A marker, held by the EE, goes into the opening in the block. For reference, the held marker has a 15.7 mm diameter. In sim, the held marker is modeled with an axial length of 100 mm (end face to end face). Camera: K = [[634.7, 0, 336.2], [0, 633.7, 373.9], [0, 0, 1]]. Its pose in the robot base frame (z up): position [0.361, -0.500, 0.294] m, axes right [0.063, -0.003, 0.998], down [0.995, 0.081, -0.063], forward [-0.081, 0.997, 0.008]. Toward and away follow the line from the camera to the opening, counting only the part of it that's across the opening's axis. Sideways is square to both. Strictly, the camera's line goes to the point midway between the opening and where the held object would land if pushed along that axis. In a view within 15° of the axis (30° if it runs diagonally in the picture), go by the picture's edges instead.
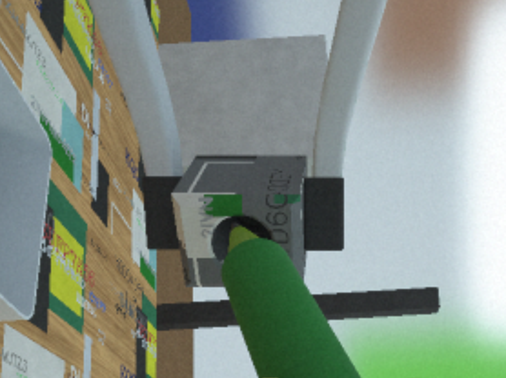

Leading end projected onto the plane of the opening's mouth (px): [234, 224]
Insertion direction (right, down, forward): [0.01, -0.58, 0.82]
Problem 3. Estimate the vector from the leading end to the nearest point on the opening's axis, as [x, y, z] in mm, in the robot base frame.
[4.7, 3.8, 1.0]
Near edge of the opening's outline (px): [251, 218]
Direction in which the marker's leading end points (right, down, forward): [-0.30, -0.55, 0.78]
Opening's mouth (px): [241, 246]
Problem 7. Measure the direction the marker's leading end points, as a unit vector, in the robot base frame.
[-0.63, 0.73, -0.26]
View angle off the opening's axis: 25.2°
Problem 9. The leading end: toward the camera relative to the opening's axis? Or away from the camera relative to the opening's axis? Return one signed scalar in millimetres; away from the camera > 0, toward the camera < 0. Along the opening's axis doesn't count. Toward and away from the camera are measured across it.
-5.1
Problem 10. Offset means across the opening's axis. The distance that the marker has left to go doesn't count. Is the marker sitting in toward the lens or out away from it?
in
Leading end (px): [234, 225]
